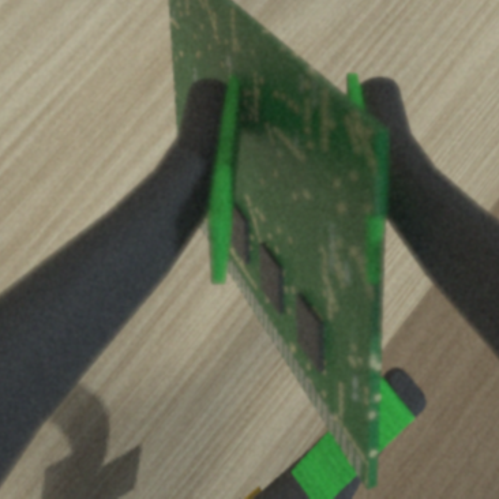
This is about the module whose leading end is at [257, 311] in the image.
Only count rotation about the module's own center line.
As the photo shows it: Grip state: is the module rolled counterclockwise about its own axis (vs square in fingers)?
Yes

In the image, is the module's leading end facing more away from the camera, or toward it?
Away
